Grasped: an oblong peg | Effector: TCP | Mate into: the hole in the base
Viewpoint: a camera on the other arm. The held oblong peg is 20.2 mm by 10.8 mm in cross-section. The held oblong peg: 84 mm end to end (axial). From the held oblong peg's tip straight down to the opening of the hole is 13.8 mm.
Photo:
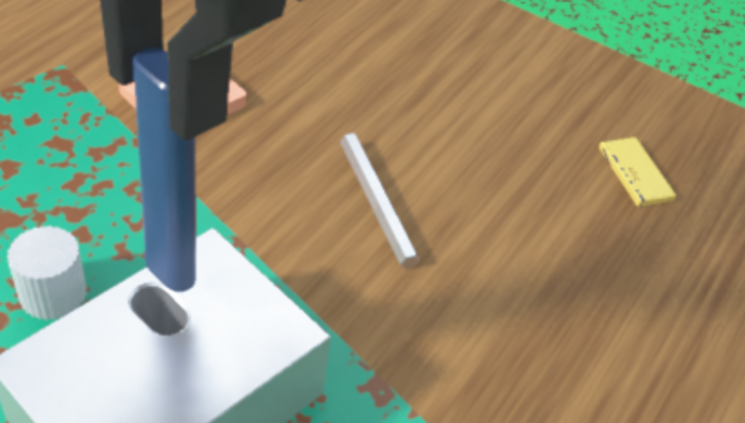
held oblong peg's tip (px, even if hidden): (170, 273)
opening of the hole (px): (159, 308)
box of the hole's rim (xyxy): [130, 284, 188, 333]
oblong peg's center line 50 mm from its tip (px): (167, 160)
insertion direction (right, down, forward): [-0.08, 0.65, 0.75]
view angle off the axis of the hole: 37 deg
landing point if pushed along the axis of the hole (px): (173, 298)

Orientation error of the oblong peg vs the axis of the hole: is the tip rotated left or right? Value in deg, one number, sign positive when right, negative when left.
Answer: -2

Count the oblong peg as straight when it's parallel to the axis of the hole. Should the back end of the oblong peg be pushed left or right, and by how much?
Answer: Left, 2°

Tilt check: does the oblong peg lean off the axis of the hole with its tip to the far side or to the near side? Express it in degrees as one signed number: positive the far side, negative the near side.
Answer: -1

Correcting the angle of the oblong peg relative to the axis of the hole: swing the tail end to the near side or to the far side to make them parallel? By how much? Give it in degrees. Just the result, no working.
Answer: near side, 1 deg

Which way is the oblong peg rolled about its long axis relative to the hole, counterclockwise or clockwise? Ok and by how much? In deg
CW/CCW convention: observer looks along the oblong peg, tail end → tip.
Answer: 0 deg

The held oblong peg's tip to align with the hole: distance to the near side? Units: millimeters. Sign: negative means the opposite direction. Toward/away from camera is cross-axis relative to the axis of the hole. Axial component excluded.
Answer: 3.5
